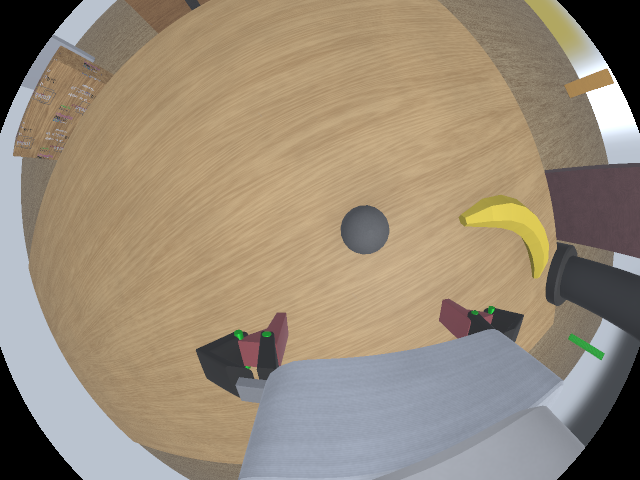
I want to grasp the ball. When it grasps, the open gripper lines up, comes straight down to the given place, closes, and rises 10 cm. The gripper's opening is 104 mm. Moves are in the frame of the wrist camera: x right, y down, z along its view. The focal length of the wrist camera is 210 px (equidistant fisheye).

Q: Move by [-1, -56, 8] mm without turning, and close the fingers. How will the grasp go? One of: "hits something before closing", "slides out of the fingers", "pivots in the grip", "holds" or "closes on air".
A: holds

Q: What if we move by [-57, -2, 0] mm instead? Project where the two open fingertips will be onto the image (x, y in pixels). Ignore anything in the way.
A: [207, 314] and [363, 315]

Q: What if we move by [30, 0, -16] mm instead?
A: [336, 335] and [484, 311]

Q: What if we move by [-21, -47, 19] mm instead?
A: [260, 248] and [407, 242]

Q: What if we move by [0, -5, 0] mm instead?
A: [287, 317] and [441, 304]

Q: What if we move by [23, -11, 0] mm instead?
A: [323, 308] and [466, 292]
